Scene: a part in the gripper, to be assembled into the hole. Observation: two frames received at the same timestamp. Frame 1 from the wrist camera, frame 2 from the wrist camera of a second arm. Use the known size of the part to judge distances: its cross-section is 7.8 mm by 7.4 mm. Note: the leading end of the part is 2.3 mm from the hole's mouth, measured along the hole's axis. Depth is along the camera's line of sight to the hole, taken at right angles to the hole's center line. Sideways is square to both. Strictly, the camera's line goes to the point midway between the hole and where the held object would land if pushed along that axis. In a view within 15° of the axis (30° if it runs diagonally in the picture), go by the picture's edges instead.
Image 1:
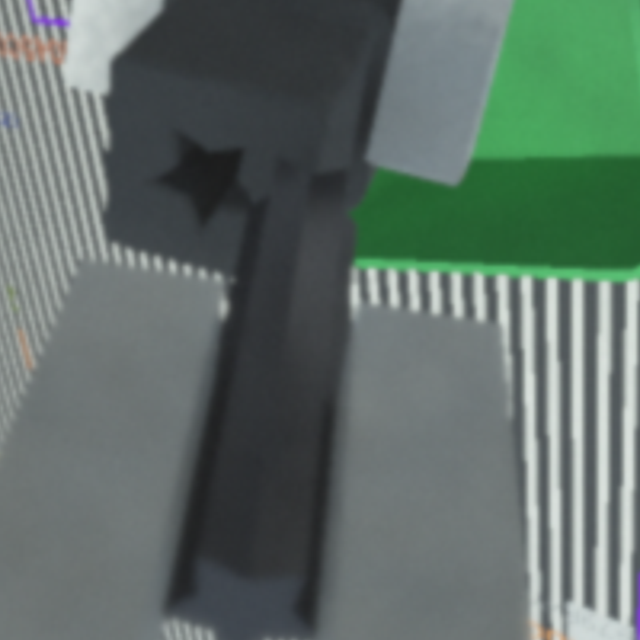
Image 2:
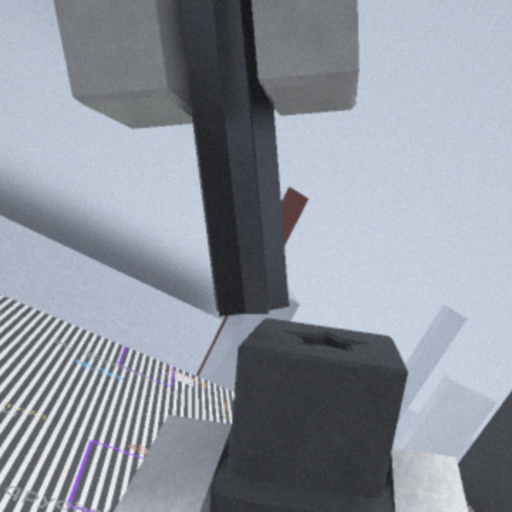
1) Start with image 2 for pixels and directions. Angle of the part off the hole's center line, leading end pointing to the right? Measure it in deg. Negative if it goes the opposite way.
11
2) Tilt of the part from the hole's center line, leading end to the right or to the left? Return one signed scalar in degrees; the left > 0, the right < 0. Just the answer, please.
-11
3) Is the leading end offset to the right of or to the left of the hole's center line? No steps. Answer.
left
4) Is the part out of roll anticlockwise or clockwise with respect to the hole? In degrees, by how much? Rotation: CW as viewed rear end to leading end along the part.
clockwise, 1 deg
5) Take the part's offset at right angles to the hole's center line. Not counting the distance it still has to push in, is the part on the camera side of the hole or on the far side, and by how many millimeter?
On the camera side, 1.5 mm.
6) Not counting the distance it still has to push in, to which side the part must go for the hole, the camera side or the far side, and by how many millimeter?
To the far side, 1.5 mm.
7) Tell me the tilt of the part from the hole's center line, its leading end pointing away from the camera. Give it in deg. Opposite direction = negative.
-1
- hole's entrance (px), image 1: (205, 181)
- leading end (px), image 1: (305, 201)
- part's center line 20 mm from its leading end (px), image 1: (275, 398)
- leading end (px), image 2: (250, 310)
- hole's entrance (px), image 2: (326, 339)
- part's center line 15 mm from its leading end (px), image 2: (233, 144)
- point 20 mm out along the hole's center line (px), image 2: (357, 128)
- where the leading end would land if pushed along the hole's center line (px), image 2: (248, 332)
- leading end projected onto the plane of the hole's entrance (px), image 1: (314, 185)
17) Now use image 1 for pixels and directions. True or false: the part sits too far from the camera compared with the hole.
False
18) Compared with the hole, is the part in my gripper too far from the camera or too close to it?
It's too close to the camera.
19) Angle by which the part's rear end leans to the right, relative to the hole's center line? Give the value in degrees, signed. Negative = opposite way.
11
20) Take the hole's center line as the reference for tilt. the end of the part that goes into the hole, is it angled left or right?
left
